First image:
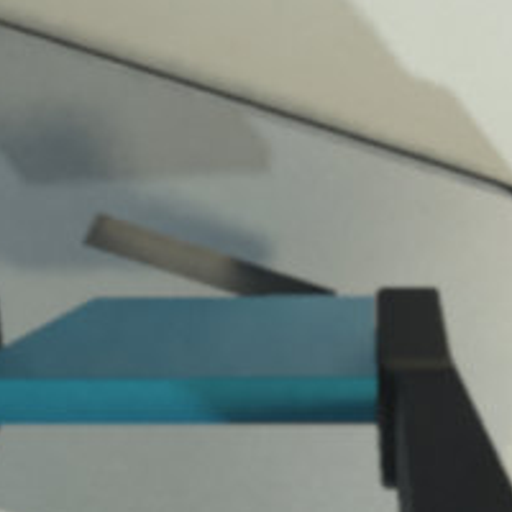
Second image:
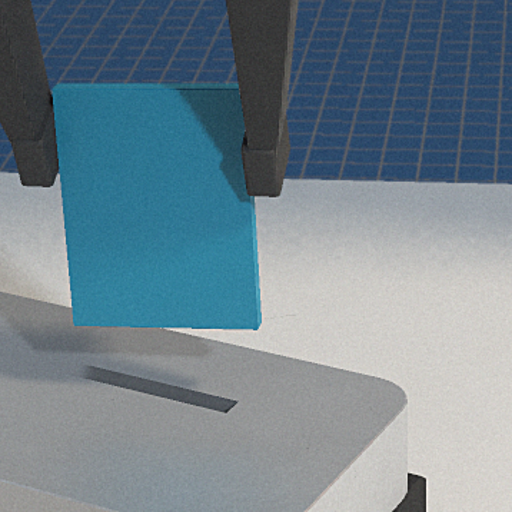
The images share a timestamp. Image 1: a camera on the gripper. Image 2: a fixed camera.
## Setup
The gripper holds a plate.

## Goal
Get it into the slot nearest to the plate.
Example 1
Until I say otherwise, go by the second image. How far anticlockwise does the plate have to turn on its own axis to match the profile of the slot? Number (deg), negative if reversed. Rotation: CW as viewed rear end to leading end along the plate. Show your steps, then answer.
Across its leading end, its midline runs from (76, 322) to (260, 326)
Matched to the slot, that would run from (88, 310) to (249, 338)
So it's rolled about 18° anticlockwise
Final answer: -18

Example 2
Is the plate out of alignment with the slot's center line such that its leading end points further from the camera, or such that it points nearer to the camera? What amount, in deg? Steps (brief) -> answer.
Leading end at (167, 324)
50 mm back along its center line: (152, 121)
If it were straight, that would be at (156, 125)
The difference has a component of 5.5 px further from the camera
At about 1.59 px/mm, that's 5.5 / 1.59 = 3.5 mm
Its rear end leans asin(3.5 / 50) = 4° that way, so its leading end points nearer to the camera
Final answer: 4° nearer

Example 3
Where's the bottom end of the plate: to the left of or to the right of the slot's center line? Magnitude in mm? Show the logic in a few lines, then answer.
Leading end at (167, 324), slot at (149, 387)
Gap along the axis ≈ 19.0 mm
Pushed straight in, it lands at (171, 395)
Its miss has a component of 21.1 px to the right
Scale that way ≈ 4.19 px/mm
Offset = 21.1 / 4.19 = 5.0 mm
Final answer: 5.0 mm right

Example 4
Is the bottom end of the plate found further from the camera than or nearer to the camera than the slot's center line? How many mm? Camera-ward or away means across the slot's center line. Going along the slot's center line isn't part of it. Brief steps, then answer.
Leading end at (167, 324), slot at (149, 387)
Gap along the axis ≈ 19.0 mm
Pushed straight in, it lands at (171, 395)
Its miss has a component of 10.1 px nearer to the camera
Scale that way ≈ 2.02 px/mm
Offset = 10.1 / 2.02 = 5.0 mm
Final answer: 5.0 mm nearer
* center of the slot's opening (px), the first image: (209, 267)
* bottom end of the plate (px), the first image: (233, 311)
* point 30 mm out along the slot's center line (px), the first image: (184, 303)
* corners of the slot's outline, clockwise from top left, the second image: (63, 373), (77, 362), (239, 401), (226, 413)
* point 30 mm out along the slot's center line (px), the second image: (142, 274)
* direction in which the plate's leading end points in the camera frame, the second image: [0.05, 0.95, 0.32]
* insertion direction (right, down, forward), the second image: [0.02, 0.92, 0.38]
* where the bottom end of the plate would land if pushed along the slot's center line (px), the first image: (244, 287)
